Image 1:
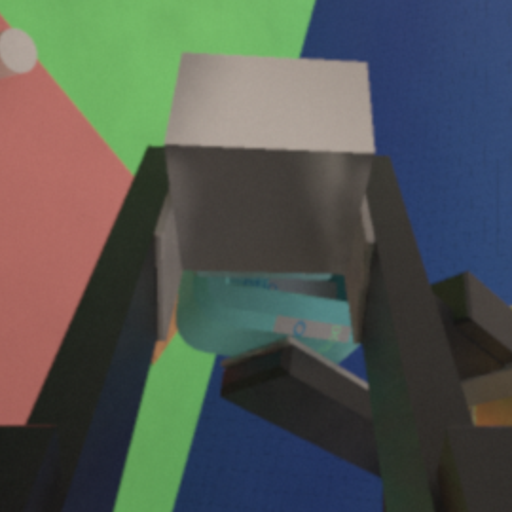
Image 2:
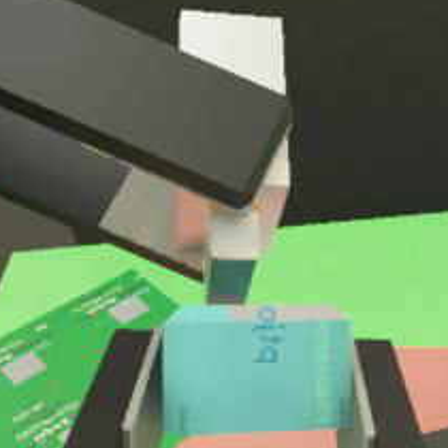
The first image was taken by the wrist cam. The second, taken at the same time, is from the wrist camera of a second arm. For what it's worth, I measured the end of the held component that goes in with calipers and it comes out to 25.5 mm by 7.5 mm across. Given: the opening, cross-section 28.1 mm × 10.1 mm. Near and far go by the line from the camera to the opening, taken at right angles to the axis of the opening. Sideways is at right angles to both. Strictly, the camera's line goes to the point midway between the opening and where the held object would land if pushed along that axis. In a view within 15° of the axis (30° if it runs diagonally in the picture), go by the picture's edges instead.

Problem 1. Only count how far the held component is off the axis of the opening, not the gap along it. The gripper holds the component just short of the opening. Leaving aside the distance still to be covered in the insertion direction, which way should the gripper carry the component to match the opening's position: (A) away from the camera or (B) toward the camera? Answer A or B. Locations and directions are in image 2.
B
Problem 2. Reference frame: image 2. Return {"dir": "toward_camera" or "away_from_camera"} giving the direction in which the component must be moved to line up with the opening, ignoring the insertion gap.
{"dir": "toward_camera"}
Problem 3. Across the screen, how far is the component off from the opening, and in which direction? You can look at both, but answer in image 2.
2.8 mm to the left
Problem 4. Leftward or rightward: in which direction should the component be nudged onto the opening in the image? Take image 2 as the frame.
Rightward
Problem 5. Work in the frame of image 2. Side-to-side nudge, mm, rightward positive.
2.8 mm
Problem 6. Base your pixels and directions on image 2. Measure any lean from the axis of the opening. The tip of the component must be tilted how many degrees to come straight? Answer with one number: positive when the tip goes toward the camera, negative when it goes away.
-17°
